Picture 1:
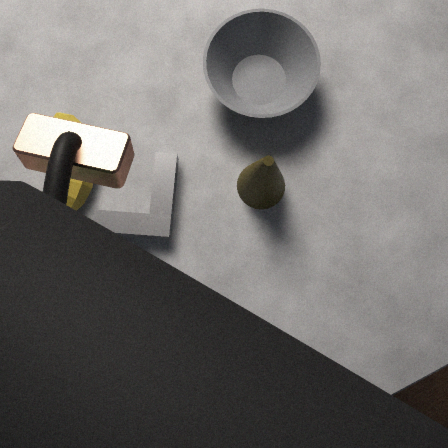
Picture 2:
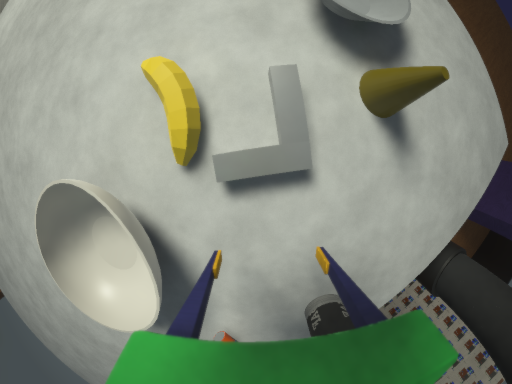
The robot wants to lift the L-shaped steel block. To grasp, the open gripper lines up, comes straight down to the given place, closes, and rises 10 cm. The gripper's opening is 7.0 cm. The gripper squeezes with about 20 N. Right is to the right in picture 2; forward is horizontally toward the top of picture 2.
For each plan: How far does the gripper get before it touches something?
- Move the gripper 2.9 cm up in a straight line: All the way
